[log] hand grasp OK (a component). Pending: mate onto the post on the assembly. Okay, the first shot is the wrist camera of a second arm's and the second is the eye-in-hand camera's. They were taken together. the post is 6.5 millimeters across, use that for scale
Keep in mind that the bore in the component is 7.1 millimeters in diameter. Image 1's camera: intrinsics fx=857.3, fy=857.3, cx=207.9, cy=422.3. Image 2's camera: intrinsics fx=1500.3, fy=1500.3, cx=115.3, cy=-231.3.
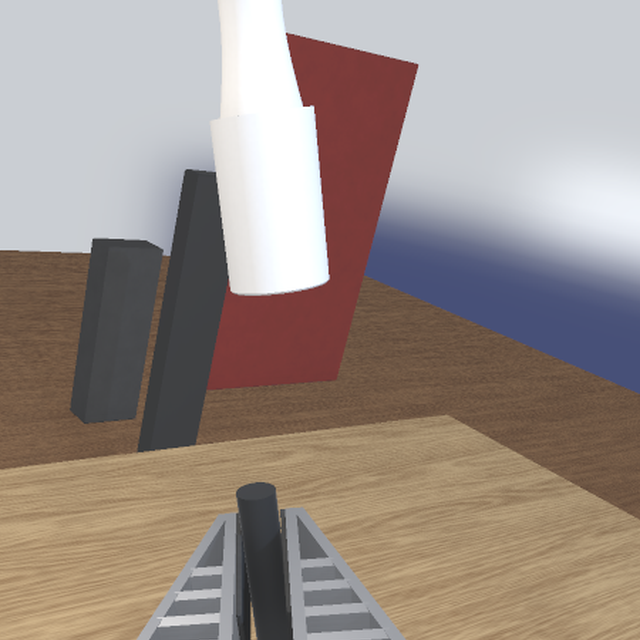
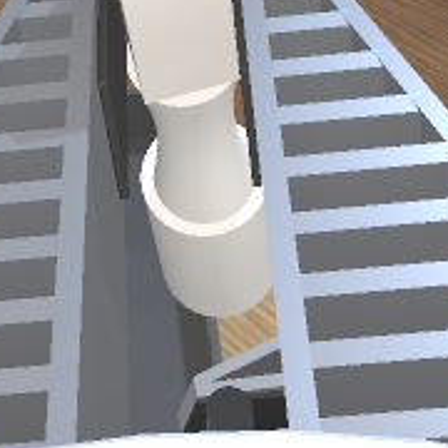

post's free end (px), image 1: [255, 490]
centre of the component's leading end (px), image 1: [279, 285]
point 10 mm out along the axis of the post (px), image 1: [248, 434]
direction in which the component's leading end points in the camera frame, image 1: [0.13, 0.95, 0.30]
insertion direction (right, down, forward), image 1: [0.14, 0.93, 0.35]
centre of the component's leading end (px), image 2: [219, 260]
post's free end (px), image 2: [229, 410]
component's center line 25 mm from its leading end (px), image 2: [204, 171]
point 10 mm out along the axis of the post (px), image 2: [228, 385]
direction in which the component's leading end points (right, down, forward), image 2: [0.12, 0.65, 0.75]
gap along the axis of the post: 33.0 mm
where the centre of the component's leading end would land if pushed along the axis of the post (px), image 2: [223, 355]
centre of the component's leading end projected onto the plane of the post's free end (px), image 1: [302, 487]
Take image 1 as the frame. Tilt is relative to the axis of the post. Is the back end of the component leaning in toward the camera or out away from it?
away
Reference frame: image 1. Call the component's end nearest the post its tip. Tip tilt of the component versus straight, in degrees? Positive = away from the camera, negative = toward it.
-3°
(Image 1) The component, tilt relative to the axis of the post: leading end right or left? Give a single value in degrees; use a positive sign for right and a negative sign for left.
0
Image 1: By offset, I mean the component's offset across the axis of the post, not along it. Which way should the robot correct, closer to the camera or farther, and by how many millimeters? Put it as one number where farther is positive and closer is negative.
+0.8 mm
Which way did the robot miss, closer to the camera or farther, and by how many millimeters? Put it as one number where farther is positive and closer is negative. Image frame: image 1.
-0.8 mm
